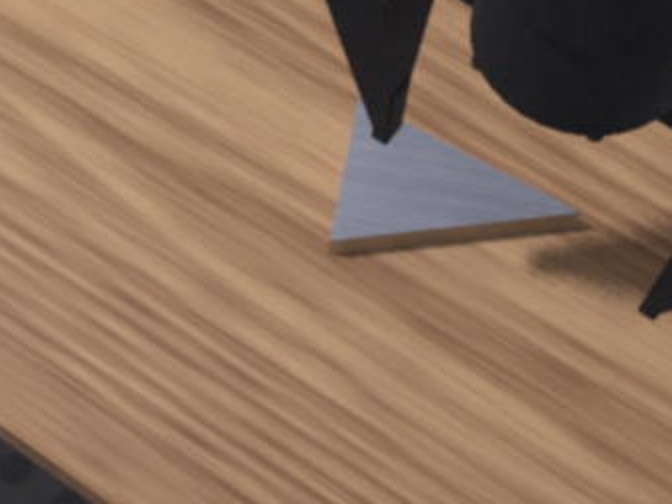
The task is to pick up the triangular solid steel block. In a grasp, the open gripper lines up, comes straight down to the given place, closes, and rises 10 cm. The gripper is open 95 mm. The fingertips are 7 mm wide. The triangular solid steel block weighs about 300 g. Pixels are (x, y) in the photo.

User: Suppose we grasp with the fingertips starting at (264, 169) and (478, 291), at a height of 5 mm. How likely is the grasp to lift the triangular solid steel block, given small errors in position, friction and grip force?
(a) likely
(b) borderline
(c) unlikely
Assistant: b
